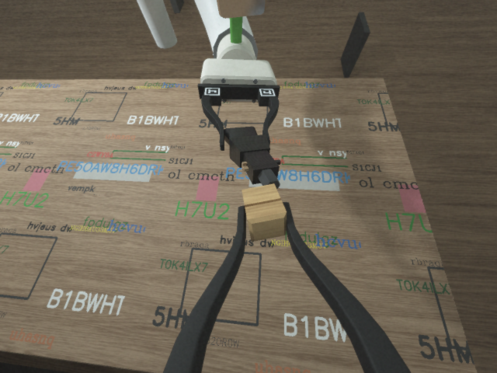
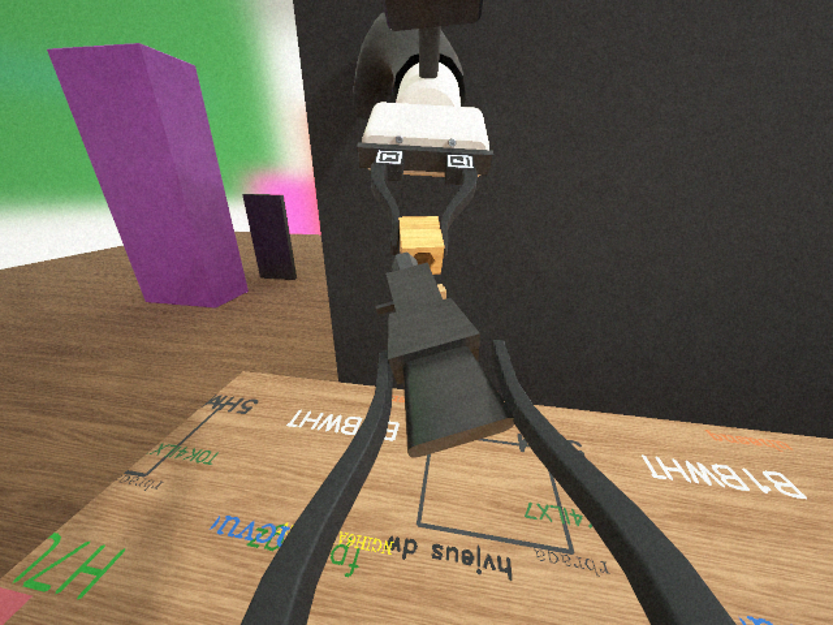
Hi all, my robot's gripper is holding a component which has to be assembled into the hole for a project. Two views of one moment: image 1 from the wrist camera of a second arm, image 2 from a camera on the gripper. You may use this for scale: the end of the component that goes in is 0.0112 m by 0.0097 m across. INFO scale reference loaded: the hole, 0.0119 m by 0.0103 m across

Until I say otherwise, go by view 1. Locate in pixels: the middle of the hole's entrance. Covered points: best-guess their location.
[259, 197]

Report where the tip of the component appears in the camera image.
[272, 186]

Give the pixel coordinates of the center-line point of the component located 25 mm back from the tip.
[258, 164]

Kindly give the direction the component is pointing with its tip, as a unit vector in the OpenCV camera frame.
[0.29, 0.62, -0.73]

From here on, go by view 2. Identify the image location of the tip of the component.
[403, 260]

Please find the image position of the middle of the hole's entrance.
[422, 261]

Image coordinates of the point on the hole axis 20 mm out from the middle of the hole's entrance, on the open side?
[427, 294]

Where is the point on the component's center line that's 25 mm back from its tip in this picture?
[416, 300]

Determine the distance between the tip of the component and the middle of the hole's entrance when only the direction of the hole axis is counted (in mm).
2.9

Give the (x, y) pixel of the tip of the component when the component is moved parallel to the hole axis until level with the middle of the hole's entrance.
[402, 256]

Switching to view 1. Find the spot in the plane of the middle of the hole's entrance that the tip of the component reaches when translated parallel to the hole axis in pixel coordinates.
[274, 189]

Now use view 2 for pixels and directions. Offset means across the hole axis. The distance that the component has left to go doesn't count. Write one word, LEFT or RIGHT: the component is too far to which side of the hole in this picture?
LEFT

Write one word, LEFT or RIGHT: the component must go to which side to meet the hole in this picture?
RIGHT

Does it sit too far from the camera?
No.

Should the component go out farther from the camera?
Yes

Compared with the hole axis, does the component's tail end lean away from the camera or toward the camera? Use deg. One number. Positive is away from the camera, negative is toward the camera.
-3

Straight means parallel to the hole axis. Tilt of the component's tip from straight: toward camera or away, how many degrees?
Away, 3°

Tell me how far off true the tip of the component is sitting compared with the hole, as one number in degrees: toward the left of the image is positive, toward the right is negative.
9°

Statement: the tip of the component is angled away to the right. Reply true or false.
false

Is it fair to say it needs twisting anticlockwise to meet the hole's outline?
No

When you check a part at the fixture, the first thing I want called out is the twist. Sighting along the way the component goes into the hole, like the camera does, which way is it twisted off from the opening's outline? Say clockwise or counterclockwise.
counterclockwise
